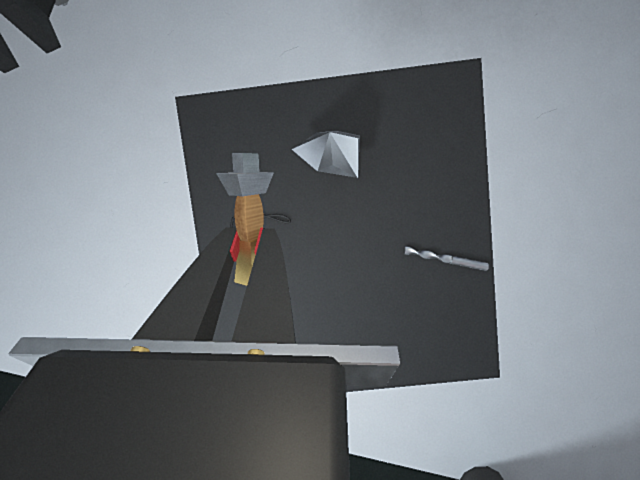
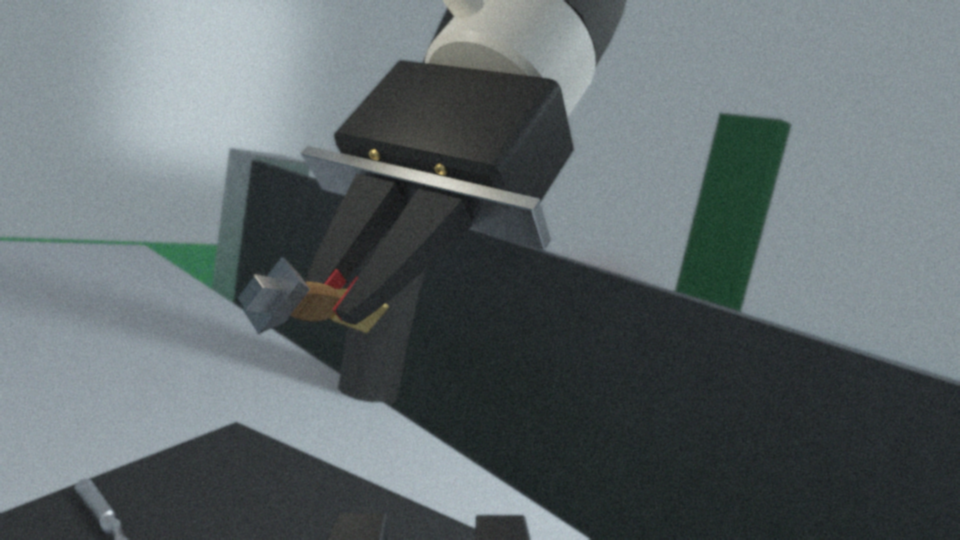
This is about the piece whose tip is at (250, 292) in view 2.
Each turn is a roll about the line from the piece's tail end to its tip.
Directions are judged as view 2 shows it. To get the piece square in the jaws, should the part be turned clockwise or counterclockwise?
counterclockwise
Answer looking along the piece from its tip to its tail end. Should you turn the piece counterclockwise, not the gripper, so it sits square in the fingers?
yes
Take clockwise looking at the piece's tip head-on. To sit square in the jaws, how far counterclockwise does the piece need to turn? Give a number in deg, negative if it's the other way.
27
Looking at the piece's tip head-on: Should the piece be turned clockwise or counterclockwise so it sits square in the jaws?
counterclockwise
